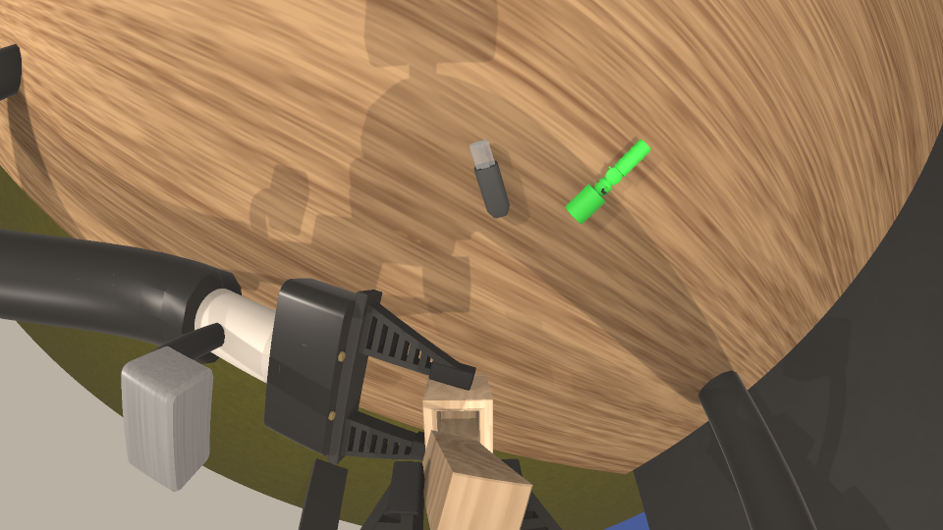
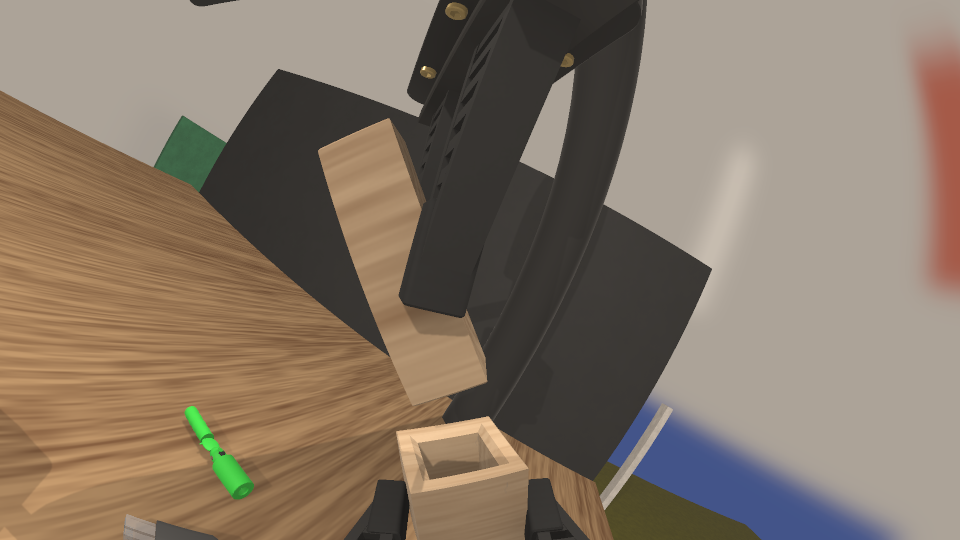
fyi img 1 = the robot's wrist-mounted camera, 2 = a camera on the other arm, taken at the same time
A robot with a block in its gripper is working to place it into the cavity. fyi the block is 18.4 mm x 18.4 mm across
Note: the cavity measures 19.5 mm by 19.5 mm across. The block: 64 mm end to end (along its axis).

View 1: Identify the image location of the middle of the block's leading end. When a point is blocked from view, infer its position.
(448, 456)

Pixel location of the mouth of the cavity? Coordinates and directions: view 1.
(458, 431)

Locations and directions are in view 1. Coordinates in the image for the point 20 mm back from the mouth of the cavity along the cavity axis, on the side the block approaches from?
(459, 453)

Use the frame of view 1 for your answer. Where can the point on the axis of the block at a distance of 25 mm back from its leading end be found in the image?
(457, 473)

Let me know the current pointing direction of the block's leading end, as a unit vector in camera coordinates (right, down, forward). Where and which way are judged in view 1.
[-0.20, 0.31, 0.93]

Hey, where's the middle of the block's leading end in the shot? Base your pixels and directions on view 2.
(452, 381)

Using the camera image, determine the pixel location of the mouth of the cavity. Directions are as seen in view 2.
(455, 449)

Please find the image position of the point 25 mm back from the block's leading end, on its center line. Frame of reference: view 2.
(414, 289)

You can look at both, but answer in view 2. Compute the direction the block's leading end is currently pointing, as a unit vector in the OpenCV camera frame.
[0.35, 0.94, 0.06]

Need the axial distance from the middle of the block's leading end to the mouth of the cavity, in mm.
24.0

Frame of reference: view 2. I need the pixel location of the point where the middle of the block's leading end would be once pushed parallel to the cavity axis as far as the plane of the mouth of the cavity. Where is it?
(458, 457)

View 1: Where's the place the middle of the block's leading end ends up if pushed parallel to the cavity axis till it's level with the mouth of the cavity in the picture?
(449, 431)

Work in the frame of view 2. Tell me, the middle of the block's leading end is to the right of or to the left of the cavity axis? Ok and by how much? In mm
0.4 mm right

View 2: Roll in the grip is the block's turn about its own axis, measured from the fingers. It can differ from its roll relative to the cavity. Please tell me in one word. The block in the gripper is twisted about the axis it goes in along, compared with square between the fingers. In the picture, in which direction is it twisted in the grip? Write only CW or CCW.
CW

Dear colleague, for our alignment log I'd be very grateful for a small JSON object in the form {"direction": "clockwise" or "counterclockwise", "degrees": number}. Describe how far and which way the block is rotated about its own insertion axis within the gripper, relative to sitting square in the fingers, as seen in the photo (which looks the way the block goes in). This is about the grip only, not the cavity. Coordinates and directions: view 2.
{"direction": "clockwise", "degrees": 16}

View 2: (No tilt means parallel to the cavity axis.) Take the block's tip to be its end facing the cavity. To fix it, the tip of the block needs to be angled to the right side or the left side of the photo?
It needs to be angled to the left side.

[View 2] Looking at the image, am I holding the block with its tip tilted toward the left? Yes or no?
No

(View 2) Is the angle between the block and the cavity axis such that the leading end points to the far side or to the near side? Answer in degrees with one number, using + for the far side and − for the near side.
-5

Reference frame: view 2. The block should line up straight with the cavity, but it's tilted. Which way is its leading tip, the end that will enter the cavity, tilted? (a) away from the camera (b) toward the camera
b

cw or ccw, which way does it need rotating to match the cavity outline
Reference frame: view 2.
ccw

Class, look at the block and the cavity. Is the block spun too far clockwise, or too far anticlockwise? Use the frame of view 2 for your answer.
clockwise

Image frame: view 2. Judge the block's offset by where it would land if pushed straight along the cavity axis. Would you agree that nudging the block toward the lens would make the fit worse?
Yes

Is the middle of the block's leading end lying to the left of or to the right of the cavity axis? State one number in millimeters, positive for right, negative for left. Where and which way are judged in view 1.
-4.3

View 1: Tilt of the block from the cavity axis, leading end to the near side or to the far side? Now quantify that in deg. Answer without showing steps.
17° to the far side

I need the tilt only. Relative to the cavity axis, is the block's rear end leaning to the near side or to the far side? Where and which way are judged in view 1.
near side
